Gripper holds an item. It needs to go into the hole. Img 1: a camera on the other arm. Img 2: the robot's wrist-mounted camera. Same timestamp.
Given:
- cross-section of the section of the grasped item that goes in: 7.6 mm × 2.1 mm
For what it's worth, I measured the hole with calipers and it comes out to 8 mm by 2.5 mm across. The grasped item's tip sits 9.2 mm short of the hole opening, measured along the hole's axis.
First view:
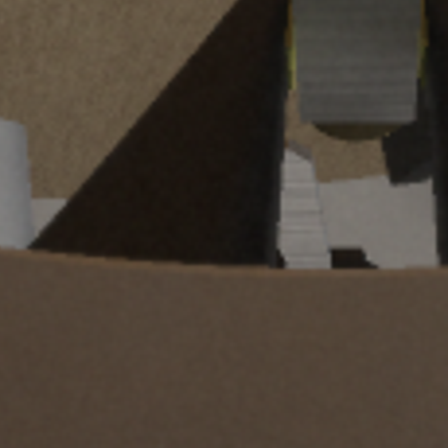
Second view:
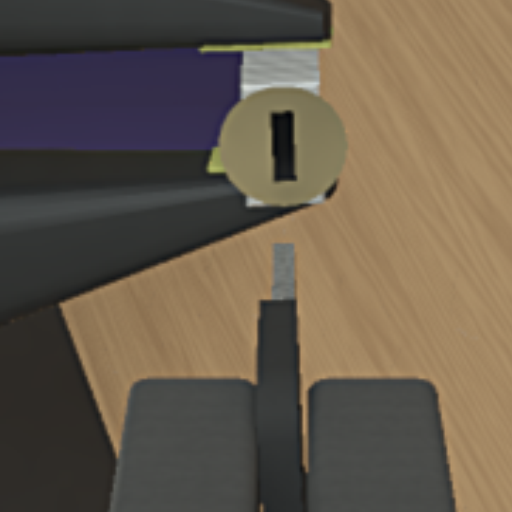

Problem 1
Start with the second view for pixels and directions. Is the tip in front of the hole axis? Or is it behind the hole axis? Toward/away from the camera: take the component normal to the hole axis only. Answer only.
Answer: behind

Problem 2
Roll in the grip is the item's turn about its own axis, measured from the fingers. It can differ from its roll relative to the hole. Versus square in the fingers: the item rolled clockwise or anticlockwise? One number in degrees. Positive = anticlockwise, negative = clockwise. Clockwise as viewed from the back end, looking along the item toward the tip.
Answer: 3

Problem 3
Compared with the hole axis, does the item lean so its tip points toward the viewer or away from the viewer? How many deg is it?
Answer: away, 4 deg
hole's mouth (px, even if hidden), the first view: (357, 99)
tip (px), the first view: (278, 143)
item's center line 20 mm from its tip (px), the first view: (296, 224)
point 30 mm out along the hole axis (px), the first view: (357, 226)
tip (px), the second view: (285, 268)
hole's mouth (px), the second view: (283, 146)
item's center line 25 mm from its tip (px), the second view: (284, 364)
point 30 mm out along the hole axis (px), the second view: (283, 263)
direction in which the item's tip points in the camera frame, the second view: [0.01, -0.35, 0.94]
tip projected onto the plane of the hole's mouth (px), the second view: (285, 233)
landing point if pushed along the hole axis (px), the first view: (275, 100)

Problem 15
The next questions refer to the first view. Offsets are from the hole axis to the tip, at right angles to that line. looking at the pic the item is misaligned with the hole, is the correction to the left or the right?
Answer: to the right

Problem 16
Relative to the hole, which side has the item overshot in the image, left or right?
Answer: Left
